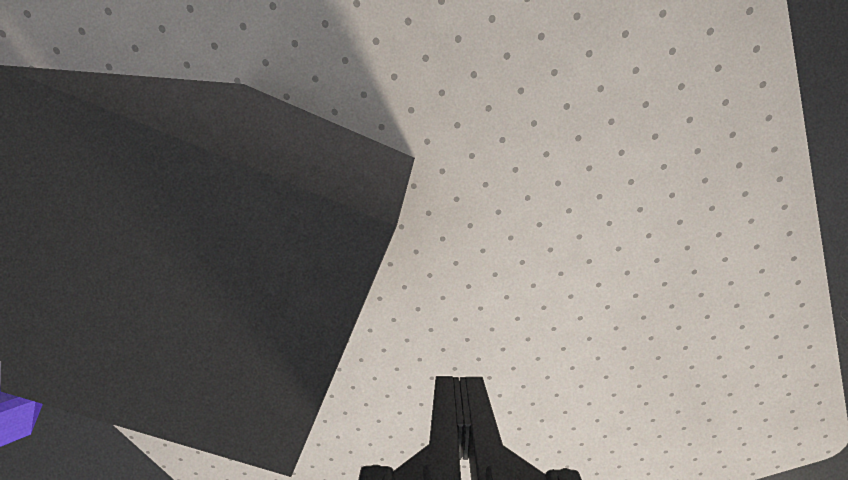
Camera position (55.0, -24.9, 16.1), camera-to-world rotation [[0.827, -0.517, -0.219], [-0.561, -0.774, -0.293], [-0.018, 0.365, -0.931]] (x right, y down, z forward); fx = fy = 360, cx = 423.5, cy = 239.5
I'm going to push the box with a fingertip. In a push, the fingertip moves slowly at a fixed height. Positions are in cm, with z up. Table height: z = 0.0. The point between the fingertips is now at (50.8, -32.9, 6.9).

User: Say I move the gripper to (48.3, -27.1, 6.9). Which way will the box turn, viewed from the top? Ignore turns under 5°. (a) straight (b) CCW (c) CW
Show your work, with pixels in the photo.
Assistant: The push goes from (458, 392) to (282, 302).
In the photo, it goes mostly left.
The center of mass is at (263, 243). Projected to the push's height, it's at (227, 274).
The push's line passes through the center of mass.
Pushing left, through the center of mass, slides it with almost no turn.
Answer: a
